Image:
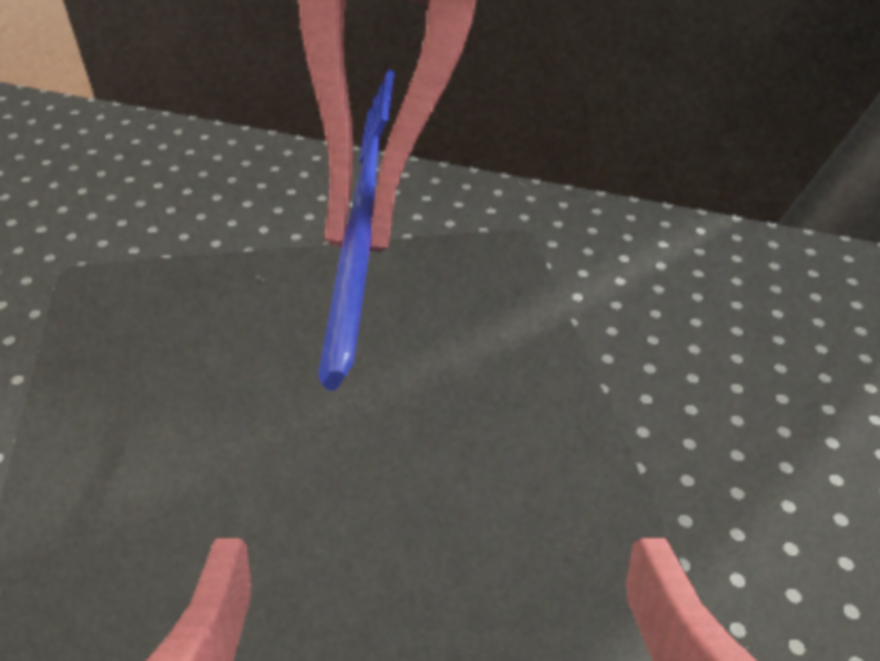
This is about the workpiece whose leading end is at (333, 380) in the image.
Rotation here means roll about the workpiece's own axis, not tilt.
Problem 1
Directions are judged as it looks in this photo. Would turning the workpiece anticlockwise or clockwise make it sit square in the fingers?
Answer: anticlockwise
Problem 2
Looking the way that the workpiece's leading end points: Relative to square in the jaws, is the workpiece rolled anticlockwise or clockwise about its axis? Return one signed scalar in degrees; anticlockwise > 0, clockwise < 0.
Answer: 18
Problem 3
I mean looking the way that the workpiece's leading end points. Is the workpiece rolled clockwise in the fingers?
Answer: no
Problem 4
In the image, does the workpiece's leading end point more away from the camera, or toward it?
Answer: toward
